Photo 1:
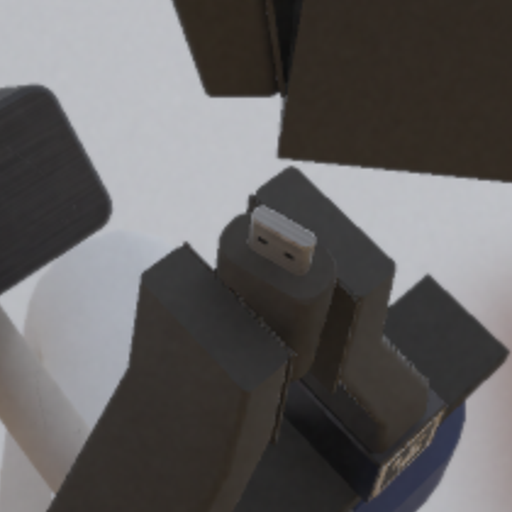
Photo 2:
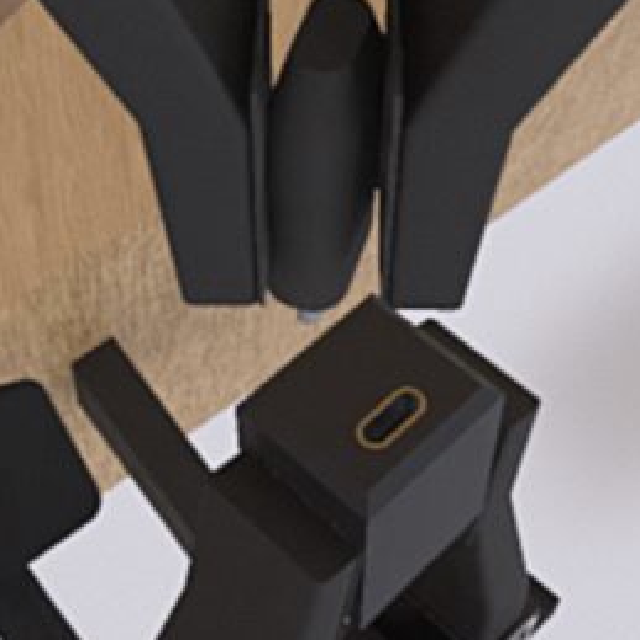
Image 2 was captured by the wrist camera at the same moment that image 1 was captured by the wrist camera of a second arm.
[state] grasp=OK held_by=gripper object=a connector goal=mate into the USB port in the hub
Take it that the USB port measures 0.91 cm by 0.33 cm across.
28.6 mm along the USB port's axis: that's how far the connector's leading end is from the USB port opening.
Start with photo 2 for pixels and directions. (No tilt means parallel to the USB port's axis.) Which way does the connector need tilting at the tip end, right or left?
Right
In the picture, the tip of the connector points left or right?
left
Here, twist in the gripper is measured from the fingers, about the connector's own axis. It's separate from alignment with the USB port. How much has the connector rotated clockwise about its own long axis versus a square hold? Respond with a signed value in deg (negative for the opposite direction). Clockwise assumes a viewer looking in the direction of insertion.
17
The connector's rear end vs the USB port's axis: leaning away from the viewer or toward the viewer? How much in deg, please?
Toward, 1 deg
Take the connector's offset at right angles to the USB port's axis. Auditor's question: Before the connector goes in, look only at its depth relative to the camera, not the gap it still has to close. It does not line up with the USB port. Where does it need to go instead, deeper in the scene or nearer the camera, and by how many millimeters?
Deeper in the scene, 3.4 mm
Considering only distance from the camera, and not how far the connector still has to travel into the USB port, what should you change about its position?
Move it farther from the camera
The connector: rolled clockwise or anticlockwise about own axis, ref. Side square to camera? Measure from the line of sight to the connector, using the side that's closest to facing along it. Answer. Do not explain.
Clockwise
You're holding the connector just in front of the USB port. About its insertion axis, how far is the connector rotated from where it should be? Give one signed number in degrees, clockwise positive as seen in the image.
-27°
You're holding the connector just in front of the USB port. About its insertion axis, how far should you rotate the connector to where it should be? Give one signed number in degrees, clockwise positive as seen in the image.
+27°
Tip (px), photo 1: (284, 226)
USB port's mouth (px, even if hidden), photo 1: (395, 55)
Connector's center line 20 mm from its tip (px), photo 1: (269, 302)
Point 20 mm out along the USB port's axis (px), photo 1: (367, 162)
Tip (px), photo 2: (317, 294)
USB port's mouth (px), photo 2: (391, 417)
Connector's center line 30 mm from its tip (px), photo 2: (328, 90)
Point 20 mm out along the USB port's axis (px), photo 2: (399, 320)
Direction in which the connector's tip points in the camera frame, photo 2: [-0.02, 0.62, 0.78]
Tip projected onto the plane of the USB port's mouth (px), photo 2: (316, 439)
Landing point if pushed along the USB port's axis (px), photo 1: (312, 79)
